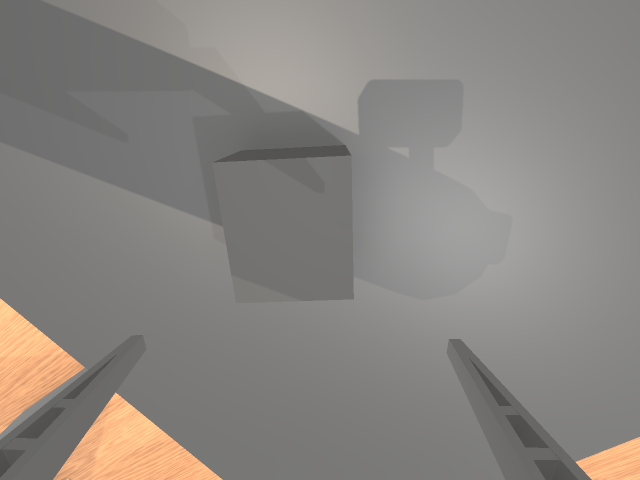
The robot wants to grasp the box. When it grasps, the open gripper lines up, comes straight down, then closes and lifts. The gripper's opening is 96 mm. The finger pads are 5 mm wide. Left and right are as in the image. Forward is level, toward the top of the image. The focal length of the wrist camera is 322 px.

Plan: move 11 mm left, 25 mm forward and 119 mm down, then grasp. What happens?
It's held firmly, and lifts cleanly.

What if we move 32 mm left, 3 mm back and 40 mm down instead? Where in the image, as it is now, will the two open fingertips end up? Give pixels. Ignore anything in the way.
[122, 286] and [340, 288]

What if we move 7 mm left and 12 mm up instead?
[97, 370] and [437, 375]

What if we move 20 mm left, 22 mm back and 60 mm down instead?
[176, 300] and [361, 301]
